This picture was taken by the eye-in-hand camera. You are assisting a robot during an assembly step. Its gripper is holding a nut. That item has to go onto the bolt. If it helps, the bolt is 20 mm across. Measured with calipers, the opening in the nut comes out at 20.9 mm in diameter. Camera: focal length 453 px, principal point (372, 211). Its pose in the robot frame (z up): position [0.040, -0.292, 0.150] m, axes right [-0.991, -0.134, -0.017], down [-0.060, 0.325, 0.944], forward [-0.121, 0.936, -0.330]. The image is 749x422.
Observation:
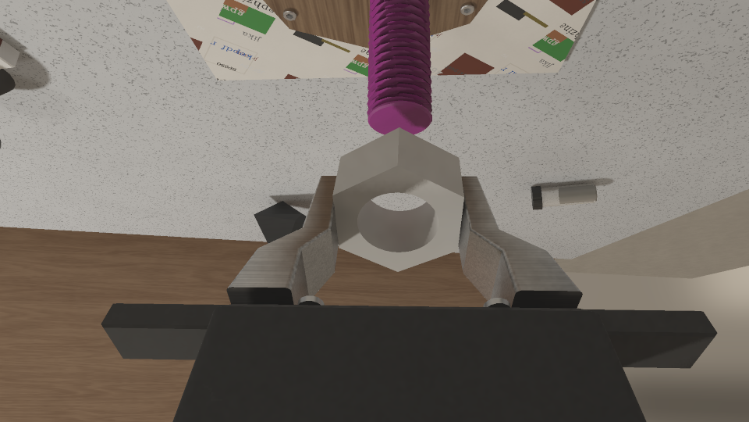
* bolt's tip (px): (399, 122)
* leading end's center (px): (399, 183)
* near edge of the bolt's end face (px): (399, 105)
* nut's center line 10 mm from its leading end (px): (398, 206)
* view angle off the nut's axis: 38°
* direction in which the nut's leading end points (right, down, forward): [0.07, -0.66, 0.75]
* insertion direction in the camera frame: [0.02, -0.94, 0.33]
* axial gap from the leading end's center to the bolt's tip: 19.9 mm
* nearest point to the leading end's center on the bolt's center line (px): (399, 183)
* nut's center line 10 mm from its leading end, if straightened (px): (399, 216)
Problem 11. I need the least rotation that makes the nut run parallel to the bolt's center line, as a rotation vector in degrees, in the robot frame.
[-28, -7, 0]
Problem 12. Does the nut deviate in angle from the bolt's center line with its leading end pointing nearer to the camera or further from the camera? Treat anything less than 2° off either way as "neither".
further
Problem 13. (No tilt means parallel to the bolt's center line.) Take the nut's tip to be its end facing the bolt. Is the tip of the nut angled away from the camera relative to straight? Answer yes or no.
yes
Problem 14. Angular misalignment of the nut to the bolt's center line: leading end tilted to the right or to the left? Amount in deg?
1° right
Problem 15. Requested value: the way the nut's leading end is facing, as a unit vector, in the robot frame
[-0.12, 0.47, -0.87]
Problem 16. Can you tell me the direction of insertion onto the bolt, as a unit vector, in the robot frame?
[0.00, 0.00, -1.00]
